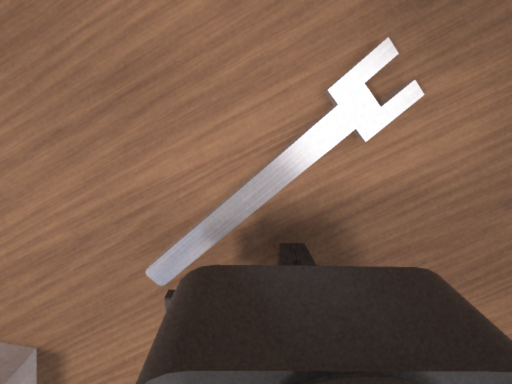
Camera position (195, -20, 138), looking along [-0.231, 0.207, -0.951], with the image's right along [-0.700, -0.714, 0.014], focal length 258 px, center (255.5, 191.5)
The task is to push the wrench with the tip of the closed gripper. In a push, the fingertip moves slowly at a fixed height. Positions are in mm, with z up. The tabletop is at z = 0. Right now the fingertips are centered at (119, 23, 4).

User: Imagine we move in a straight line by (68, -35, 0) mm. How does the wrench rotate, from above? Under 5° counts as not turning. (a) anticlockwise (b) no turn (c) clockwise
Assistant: c

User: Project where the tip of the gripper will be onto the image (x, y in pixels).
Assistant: (253, 131)
